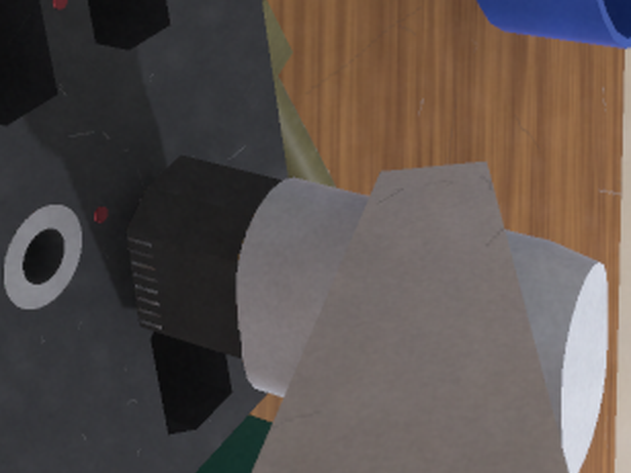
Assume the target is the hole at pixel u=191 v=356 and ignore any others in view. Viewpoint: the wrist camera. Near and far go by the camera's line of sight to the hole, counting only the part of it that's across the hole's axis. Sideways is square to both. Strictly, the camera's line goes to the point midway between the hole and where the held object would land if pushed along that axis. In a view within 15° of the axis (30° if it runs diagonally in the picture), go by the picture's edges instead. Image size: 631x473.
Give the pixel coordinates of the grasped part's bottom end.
(160, 249)
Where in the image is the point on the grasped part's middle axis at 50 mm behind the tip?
(509, 348)
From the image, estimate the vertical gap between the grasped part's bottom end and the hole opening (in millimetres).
2 mm
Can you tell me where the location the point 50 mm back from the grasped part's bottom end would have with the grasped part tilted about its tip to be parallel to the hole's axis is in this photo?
(492, 341)
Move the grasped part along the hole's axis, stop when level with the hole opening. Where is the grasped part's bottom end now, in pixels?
(151, 246)
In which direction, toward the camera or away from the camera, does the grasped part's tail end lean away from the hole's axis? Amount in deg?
Away, 7°
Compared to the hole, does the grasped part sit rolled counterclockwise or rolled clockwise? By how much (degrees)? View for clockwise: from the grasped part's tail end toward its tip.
Counterclockwise, 2°
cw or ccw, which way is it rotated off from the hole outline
ccw
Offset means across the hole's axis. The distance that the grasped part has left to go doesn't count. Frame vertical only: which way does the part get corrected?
Toward the bottom
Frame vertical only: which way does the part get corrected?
Toward the bottom
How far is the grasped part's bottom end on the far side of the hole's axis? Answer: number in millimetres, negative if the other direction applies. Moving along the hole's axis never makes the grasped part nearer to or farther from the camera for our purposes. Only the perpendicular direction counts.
-17
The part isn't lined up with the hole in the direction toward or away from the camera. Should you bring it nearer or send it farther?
Farther
